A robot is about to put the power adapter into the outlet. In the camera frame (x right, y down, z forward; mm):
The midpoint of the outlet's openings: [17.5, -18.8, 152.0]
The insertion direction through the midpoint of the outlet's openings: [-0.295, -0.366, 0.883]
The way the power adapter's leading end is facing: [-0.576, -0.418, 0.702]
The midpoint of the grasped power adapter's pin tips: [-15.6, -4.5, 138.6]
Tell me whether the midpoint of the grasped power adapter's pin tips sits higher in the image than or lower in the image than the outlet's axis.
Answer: lower

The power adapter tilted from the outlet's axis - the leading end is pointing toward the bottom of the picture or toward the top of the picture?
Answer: up

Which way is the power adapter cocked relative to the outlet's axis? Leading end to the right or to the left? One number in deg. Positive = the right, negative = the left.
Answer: -18

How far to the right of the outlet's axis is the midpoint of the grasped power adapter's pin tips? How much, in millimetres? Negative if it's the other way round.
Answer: -36.9
